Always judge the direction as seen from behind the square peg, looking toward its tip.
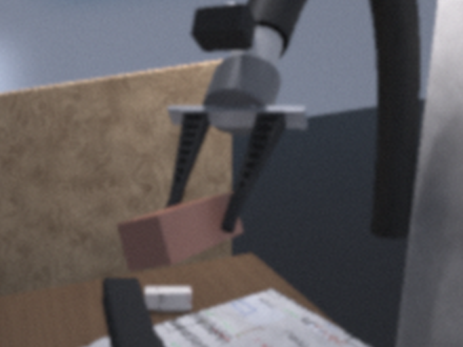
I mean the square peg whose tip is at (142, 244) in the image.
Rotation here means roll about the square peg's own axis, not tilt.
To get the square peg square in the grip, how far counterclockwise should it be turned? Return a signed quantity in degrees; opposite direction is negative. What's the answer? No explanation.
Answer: 19
